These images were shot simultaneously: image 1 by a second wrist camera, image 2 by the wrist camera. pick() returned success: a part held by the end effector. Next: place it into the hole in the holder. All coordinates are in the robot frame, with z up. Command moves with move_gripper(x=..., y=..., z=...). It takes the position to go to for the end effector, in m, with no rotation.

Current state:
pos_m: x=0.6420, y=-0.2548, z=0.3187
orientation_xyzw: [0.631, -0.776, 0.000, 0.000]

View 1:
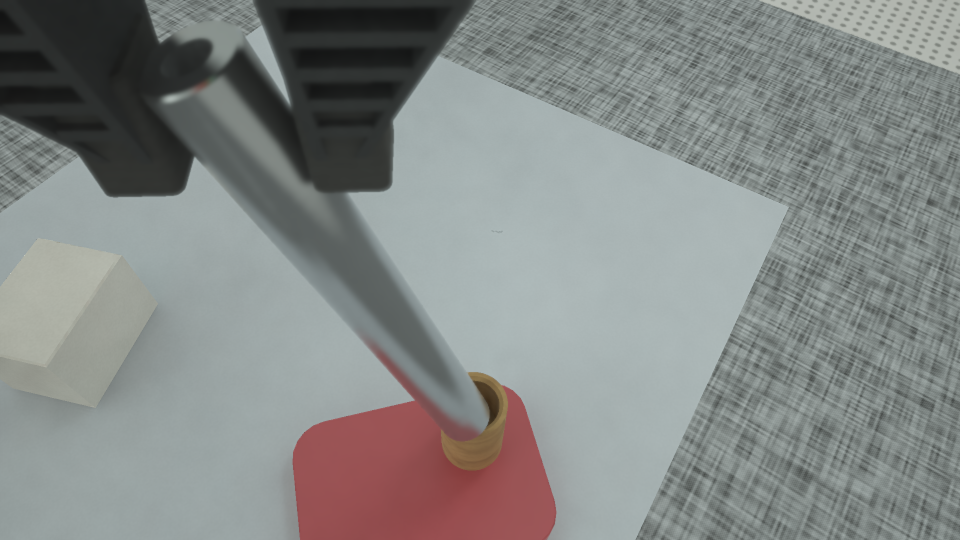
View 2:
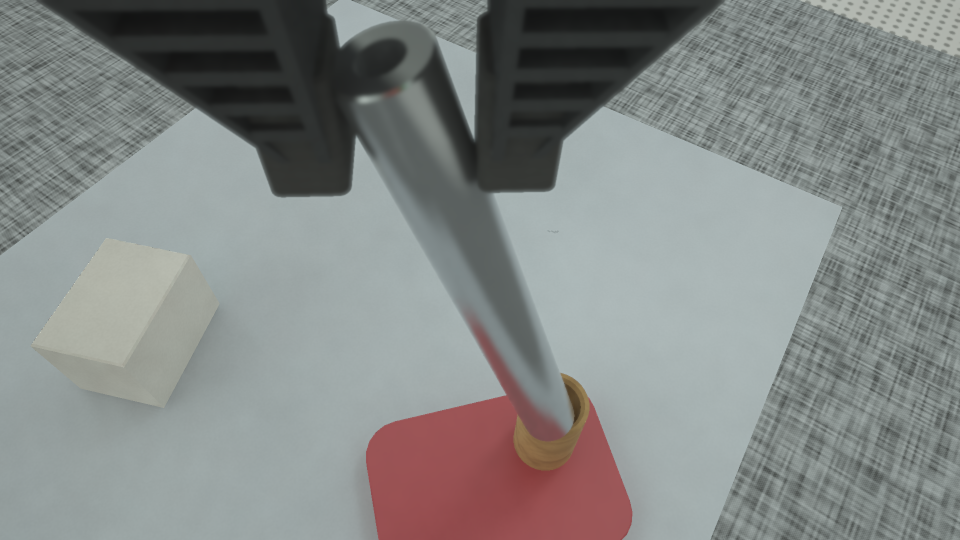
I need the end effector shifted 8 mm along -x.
move_gripper(x=0.6340, y=-0.2548, z=0.3187)
